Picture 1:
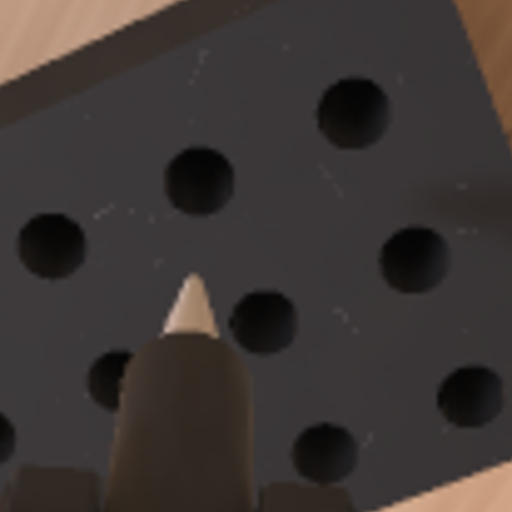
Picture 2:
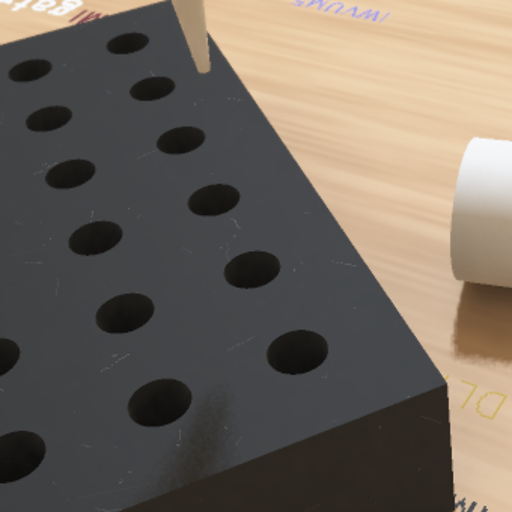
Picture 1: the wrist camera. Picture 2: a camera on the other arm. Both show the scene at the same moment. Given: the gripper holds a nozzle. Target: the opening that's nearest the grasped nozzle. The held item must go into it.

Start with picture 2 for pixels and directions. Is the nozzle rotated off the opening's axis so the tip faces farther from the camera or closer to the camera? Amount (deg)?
0.0 degrees
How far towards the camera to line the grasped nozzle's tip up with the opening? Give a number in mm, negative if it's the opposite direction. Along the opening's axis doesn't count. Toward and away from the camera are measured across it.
-0.1
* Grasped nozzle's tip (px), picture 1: [194, 281]
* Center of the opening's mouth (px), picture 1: [199, 181]
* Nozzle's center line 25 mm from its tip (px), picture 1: [188, 361]
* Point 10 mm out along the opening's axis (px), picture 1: [197, 203]
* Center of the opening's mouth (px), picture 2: [252, 269]
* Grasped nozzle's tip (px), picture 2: [204, 69]
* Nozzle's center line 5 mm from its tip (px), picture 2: [197, 39]
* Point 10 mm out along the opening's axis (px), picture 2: [242, 225]
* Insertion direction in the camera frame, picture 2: [0.07, 0.71, 0.70]
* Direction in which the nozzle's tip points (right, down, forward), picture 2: [0.07, 0.71, 0.70]
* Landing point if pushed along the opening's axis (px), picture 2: [250, 270]
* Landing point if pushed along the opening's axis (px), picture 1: [200, 183]
